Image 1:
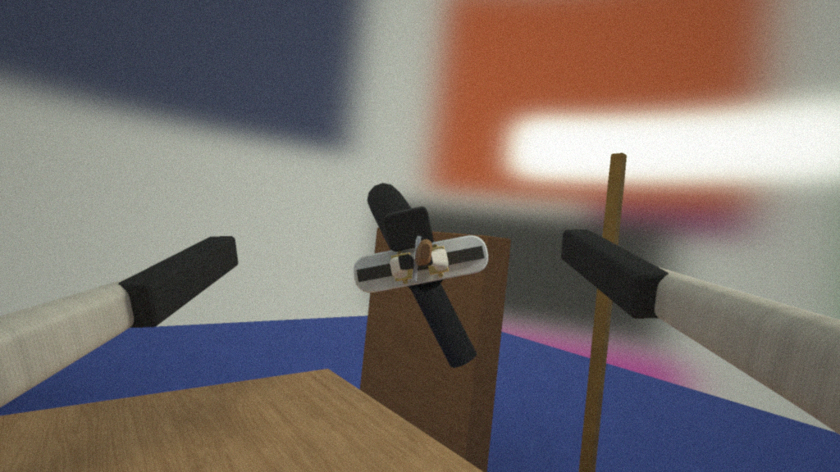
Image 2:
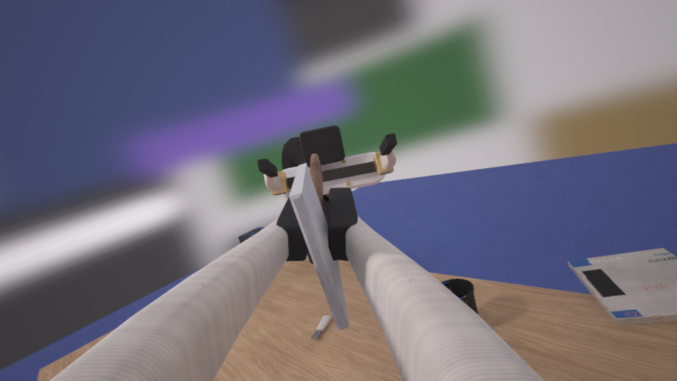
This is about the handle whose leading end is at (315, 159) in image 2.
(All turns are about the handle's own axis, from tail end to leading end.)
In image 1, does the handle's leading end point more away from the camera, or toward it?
Toward

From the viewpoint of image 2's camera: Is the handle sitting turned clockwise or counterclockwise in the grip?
Counterclockwise

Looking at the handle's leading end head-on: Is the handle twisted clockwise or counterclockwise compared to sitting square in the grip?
Clockwise
